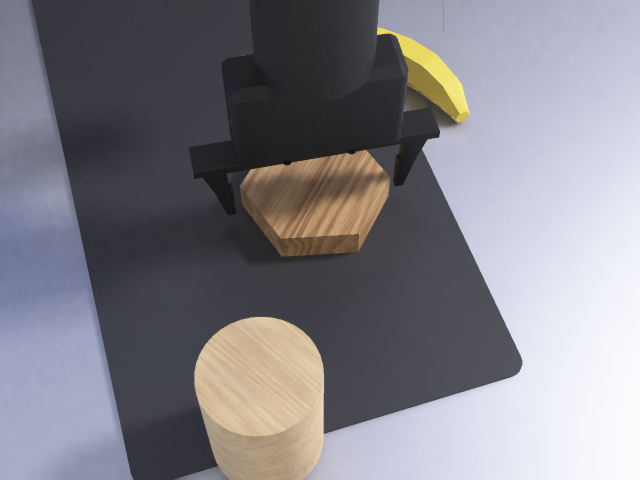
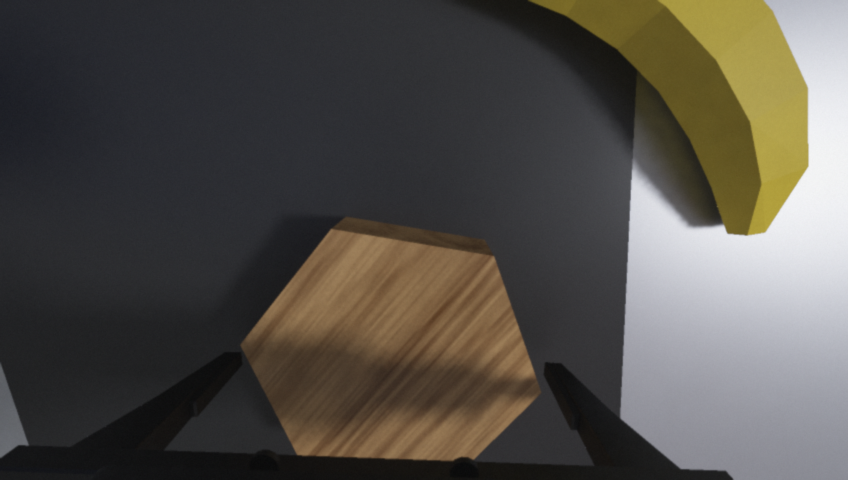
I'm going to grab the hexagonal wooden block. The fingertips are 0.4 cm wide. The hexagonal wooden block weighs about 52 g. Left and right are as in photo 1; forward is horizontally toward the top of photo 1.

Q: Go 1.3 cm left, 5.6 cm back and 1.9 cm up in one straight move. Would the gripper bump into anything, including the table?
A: No.
